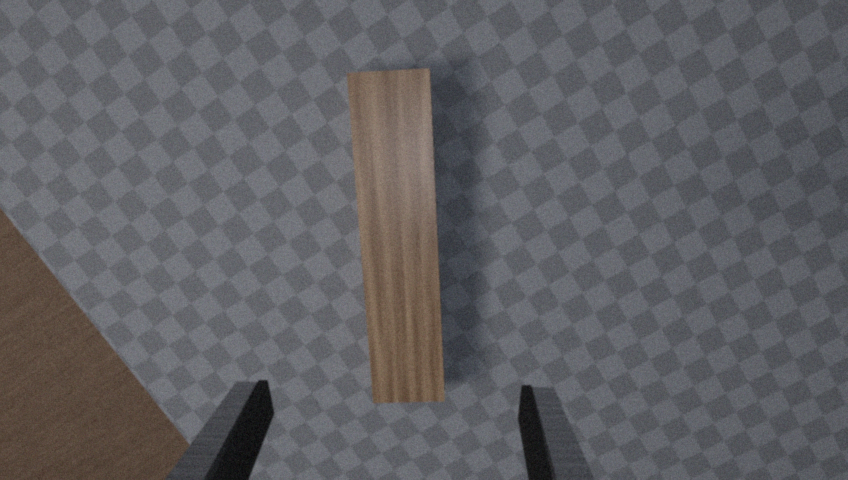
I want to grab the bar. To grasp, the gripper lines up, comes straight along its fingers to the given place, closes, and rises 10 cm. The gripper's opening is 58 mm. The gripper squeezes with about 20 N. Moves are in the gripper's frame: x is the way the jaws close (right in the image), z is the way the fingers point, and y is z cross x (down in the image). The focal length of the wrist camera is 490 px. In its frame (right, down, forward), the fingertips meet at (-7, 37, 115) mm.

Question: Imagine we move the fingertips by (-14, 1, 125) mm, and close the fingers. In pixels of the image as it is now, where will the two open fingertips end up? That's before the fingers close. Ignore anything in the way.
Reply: (326, 196) and (450, 197)

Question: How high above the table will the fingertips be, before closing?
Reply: 7 mm

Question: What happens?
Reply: It's held firmly, and lifts cleanly.
